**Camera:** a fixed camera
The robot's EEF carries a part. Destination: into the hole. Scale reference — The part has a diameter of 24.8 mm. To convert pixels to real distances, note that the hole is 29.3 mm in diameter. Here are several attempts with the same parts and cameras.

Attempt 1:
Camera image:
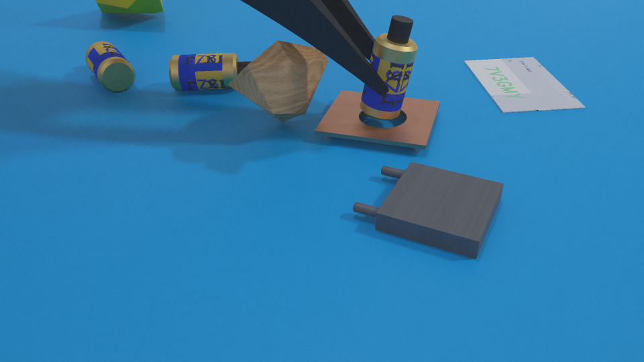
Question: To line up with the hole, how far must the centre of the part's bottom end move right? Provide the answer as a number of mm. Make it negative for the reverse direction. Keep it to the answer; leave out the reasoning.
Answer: +2.4

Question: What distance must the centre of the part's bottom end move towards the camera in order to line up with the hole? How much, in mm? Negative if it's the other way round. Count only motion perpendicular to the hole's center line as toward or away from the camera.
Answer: +1.2

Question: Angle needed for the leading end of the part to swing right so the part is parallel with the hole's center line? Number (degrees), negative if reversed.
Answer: +11
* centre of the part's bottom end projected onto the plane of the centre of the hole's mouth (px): [378, 115]

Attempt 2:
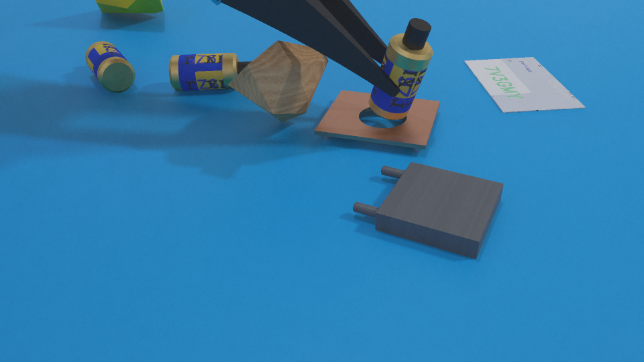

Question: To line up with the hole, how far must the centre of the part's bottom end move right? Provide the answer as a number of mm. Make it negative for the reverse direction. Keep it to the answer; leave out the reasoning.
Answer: -2.6

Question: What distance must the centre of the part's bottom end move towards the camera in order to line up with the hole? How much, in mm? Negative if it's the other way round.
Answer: -0.4

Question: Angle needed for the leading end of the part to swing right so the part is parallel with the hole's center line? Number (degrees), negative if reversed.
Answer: +15
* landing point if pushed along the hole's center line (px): [386, 116]

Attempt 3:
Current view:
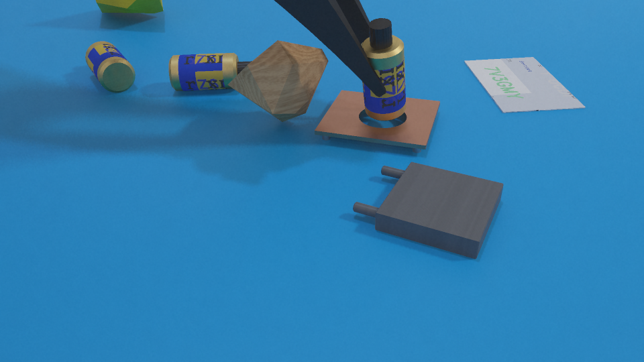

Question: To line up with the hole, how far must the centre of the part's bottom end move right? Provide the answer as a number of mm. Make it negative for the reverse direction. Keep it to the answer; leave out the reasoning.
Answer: -1.6

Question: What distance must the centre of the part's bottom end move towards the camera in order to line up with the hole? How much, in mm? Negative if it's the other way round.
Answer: +1.7

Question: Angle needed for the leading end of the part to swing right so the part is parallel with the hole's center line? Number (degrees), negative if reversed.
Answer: -5
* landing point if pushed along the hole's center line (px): [385, 115]

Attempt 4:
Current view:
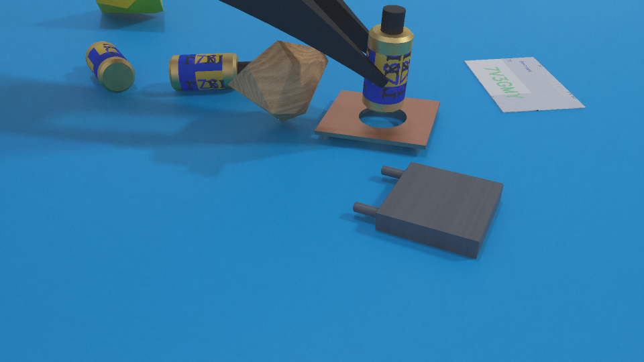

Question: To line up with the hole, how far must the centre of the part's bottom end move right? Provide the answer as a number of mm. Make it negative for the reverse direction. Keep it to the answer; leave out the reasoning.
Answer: +0.5

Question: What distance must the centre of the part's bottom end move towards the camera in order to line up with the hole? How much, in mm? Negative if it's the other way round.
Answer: -2.6

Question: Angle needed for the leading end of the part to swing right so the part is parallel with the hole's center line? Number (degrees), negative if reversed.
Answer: +4
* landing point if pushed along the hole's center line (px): [381, 118]

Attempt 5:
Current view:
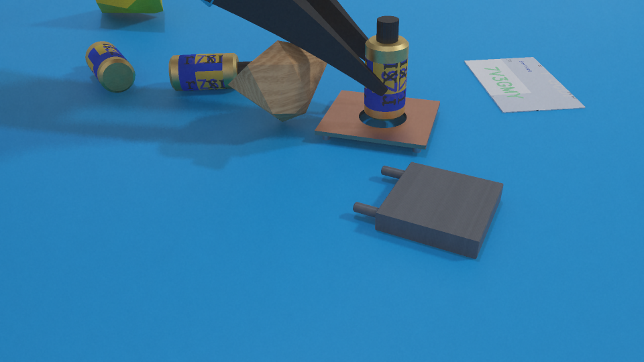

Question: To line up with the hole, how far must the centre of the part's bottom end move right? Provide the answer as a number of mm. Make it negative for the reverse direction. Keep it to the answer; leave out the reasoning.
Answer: -0.8

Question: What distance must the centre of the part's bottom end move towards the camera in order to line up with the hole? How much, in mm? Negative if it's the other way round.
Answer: +3.5

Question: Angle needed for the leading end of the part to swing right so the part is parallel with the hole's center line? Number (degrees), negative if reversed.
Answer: 0
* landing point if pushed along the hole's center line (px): [384, 113]

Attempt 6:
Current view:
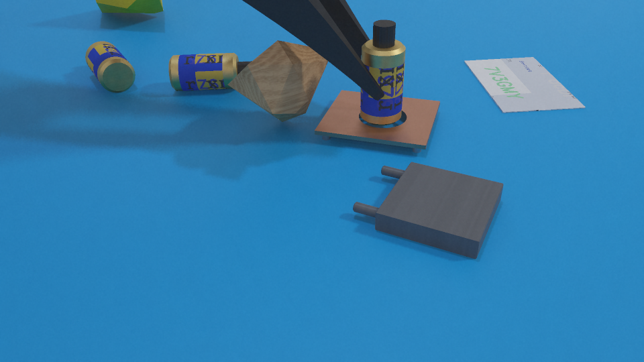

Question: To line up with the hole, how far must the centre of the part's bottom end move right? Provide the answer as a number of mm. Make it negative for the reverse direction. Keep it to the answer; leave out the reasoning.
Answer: +1.2

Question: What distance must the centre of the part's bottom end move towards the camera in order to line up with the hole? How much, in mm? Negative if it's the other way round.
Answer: -1.7

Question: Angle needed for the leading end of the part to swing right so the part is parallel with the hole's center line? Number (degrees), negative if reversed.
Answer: 0
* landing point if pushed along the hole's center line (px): [380, 117]

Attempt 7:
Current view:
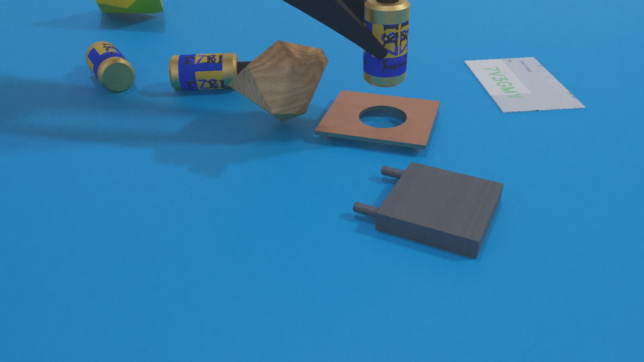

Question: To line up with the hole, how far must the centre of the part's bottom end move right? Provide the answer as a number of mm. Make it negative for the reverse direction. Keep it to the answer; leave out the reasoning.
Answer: 0.0

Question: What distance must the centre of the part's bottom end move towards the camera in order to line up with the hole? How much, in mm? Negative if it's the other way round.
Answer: 0.0

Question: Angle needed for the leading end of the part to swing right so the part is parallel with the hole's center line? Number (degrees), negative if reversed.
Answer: 0
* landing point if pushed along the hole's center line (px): [382, 116]

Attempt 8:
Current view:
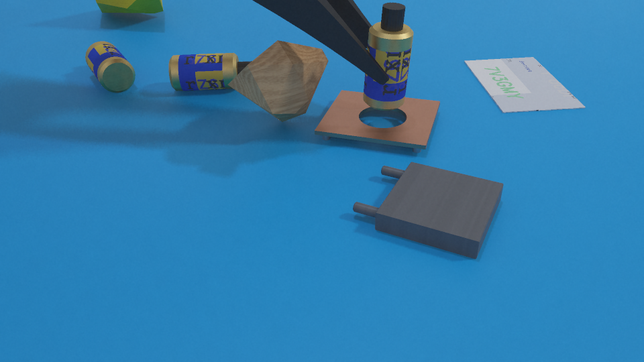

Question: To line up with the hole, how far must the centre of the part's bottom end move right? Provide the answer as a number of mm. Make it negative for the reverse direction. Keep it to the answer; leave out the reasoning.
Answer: 0.0

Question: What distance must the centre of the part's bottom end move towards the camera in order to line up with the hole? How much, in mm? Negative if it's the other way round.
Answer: +0.1

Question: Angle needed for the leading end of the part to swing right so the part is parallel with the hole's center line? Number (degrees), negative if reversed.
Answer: +4
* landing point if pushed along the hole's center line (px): [382, 116]
